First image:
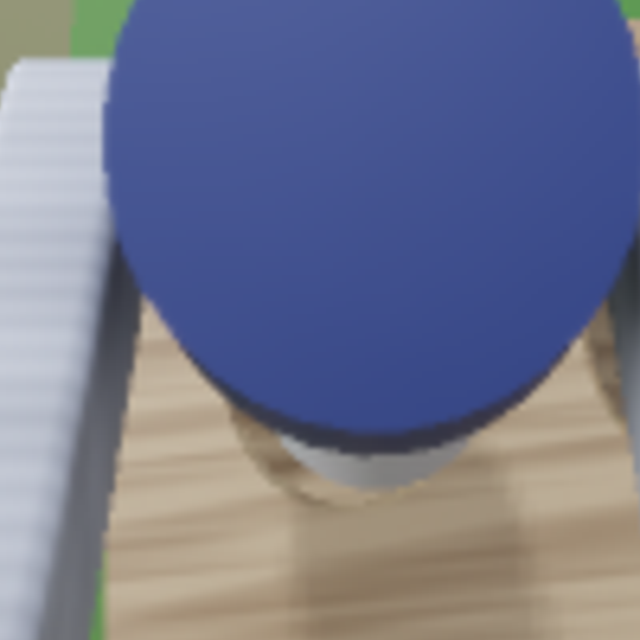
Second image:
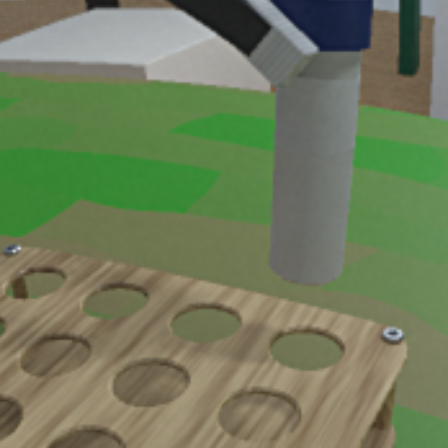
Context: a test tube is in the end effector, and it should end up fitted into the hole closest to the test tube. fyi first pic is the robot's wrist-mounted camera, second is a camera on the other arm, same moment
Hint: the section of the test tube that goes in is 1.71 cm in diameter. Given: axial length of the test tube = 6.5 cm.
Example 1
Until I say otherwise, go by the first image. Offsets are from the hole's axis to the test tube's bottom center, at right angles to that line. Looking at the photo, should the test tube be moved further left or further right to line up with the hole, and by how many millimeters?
Further left, 1.3 mm
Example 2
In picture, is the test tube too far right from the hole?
Yes
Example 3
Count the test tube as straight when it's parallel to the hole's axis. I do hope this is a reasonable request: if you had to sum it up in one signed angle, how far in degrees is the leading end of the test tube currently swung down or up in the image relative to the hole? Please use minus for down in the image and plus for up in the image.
-3°
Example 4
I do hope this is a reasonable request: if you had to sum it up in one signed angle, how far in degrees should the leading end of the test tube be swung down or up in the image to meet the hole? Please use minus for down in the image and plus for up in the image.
+3°
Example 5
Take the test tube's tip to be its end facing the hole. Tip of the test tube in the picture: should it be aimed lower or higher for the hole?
higher
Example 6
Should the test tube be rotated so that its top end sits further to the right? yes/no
yes
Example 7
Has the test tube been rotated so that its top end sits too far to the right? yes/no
no
